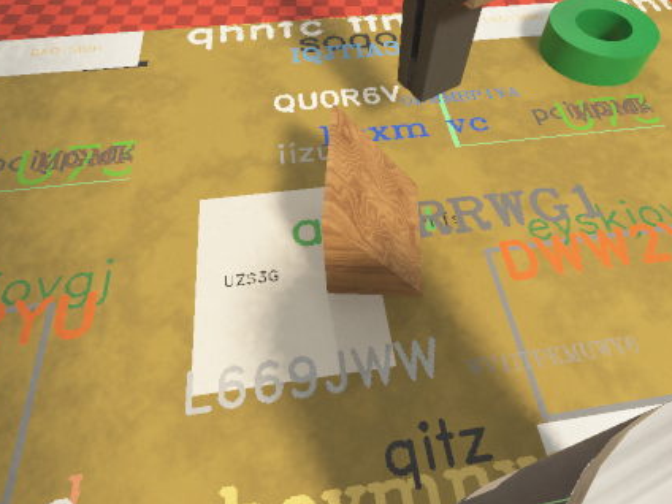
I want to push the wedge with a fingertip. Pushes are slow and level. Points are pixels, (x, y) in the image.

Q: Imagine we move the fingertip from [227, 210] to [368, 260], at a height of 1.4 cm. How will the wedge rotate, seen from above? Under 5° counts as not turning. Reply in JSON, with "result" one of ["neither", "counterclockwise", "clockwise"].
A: {"result": "counterclockwise"}
